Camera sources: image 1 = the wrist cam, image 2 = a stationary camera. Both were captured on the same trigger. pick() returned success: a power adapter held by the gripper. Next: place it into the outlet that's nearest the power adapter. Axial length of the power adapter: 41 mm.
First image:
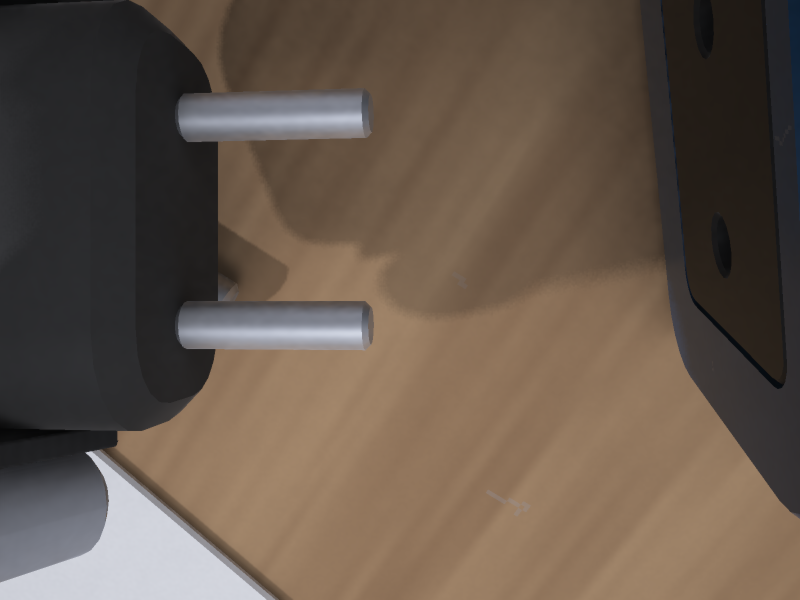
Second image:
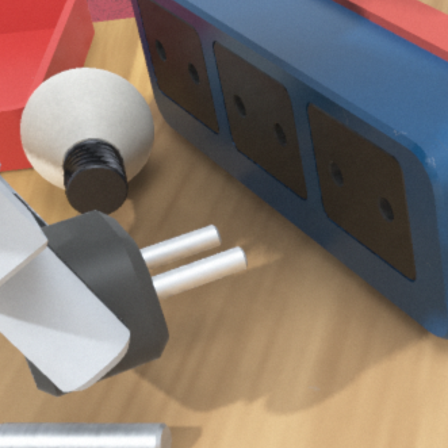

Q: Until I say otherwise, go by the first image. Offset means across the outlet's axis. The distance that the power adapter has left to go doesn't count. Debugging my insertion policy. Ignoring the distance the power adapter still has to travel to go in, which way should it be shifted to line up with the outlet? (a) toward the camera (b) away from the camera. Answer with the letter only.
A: b
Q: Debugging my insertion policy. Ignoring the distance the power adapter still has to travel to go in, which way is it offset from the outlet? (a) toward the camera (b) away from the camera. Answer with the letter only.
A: a
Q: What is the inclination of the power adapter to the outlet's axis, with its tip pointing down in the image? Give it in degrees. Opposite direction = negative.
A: 9
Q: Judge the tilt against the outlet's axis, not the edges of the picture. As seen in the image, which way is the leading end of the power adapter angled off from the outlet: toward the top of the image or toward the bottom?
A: bottom
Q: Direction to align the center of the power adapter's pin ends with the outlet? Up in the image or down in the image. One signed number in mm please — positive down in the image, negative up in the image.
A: -2
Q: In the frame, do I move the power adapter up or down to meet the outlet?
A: up
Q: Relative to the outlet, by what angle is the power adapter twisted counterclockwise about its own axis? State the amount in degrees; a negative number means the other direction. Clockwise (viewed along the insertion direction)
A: 15
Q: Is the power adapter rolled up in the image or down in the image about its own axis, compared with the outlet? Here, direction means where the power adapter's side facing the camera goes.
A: up
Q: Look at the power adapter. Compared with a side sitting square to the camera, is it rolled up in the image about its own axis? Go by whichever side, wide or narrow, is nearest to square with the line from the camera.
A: yes
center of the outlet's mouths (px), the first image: (712, 137)
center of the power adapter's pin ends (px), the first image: (371, 219)
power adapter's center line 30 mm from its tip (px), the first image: (54, 223)
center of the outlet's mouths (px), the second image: (359, 191)
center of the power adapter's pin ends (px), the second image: (230, 245)
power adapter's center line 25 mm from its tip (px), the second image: (99, 291)
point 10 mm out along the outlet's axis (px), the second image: (317, 209)
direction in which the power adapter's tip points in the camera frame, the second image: [0.85, -0.32, 0.41]
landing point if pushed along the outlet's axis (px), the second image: (364, 188)
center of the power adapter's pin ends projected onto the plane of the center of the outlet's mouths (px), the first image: (719, 162)
